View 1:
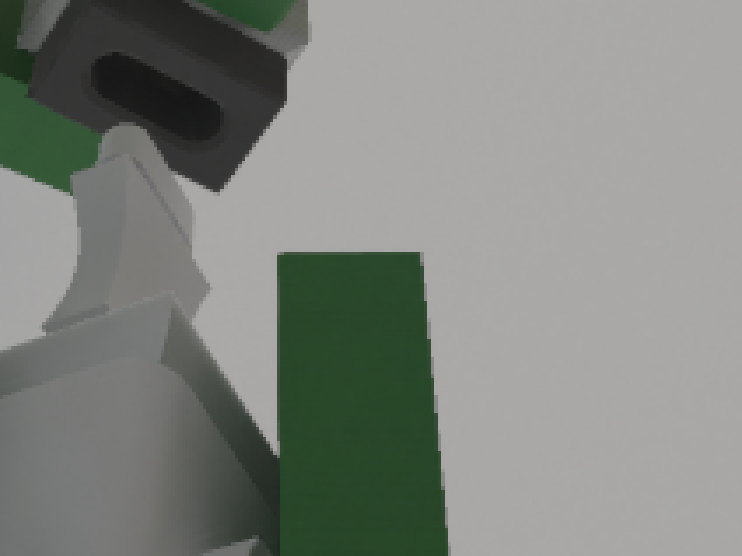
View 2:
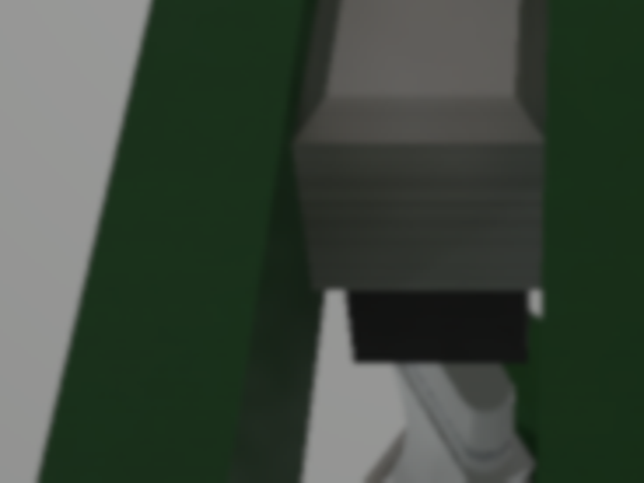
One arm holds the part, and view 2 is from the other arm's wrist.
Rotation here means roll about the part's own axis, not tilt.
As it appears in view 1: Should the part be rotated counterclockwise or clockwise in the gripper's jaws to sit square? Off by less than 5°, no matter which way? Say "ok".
clockwise
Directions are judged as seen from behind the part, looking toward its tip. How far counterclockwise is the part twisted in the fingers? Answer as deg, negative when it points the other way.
25
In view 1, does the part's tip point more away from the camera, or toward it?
away
